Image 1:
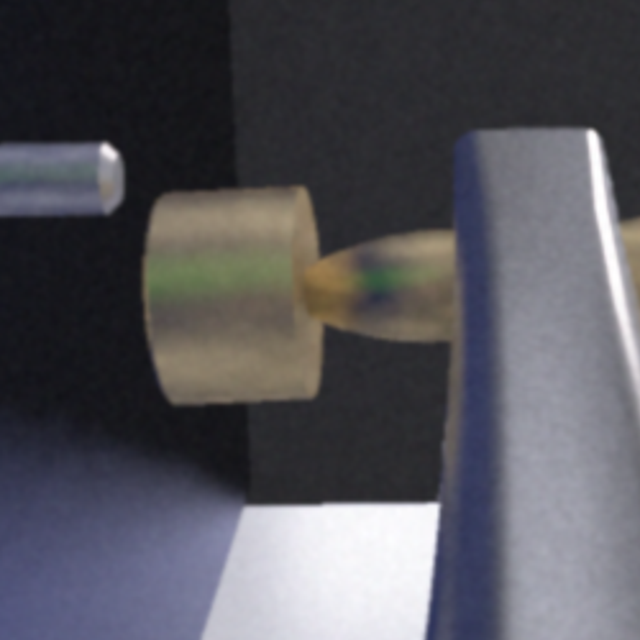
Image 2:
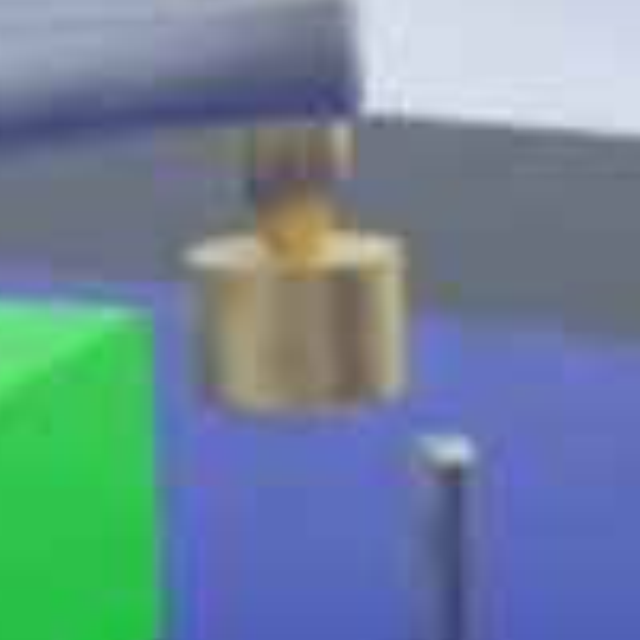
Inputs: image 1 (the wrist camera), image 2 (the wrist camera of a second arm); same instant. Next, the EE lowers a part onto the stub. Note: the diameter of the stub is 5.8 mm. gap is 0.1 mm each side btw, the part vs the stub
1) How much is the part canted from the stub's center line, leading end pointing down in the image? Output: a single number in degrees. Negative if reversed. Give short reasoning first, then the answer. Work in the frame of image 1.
Leading end at [169, 299]
20 mm back along its center line: [424, 286]
If it were straight, that would be at [424, 295]
The difference has a component of 9.6 px up in the image
At about 12.83 px/mm, that's 9.6 / 12.83 = 0.7 mm
Its back end leans asin(0.7 / 20) = 2° that way, so its leading end points down in the image
Answer: 2

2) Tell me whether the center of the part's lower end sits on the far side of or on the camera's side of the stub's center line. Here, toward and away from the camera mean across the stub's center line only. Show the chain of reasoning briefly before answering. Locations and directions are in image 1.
Image 1: leading end at [169, 299], stub at [118, 178]
Image 2: leading end at [298, 390], stub at [441, 440]
Let g be the gap along the axis, d the offset away from image 1's camera, and s the offset downward in image 1
s ≈ 9.7 mm
In image 1 it looks 3.7 mm out along the axis: 0.98 g + 0.21 d - 0.01 s = 3.7
In image 2 it looks -11.0 mm across the axis (right is positive): 0.74 d - 0.67 s = -11.0
Solving: g = 5.2 mm, d = -6.1 mm
Answer: camera's side

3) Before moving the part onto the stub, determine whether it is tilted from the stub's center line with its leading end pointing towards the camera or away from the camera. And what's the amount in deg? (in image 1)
3° away
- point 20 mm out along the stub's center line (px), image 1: [361, 175]
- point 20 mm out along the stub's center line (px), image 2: [437, 190]
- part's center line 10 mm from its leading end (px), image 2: [293, 263]
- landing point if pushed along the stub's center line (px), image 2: [300, 454]
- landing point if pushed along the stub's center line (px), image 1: [104, 299]
